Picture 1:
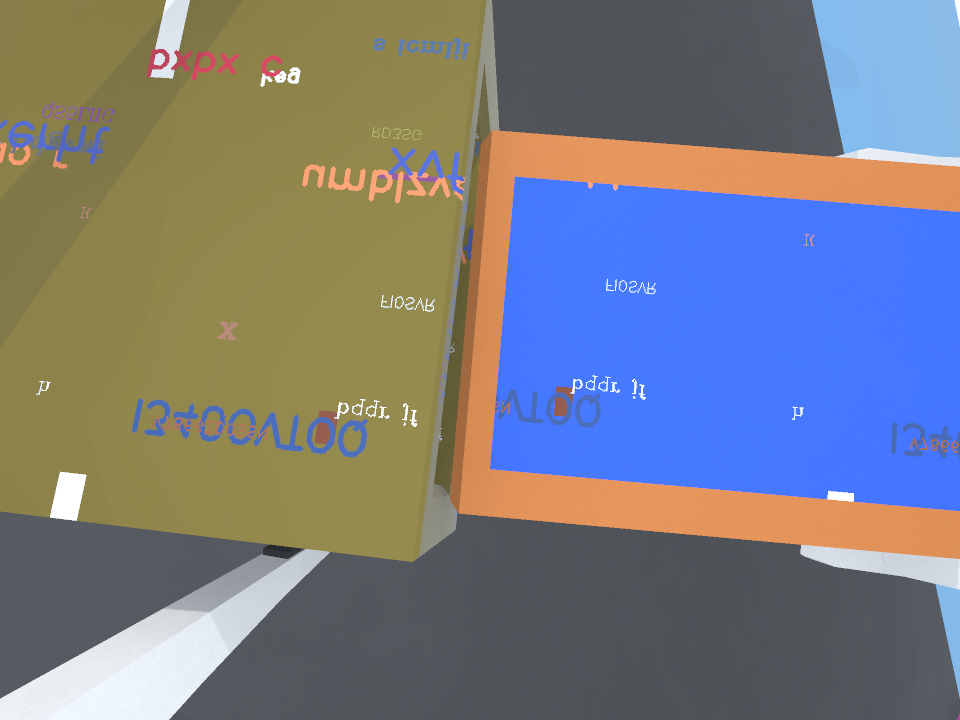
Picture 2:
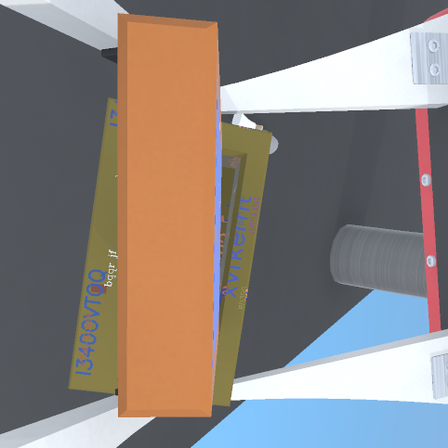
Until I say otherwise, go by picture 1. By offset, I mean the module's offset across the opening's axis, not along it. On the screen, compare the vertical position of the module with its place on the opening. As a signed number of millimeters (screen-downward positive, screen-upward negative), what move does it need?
-4.9 mm

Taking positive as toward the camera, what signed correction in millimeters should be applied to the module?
-1.5 mm

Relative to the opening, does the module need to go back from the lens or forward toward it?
Back from the lens, 1.5 mm.

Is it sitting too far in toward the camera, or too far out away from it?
Too far in toward the camera

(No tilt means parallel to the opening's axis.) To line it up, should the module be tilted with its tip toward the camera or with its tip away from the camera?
Tilt it 3.4° with its tip away from the camera.

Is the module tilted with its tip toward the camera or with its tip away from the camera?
It's tilted 3.4° with its tip toward the camera.

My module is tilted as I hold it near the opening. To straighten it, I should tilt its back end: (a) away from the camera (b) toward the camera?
b
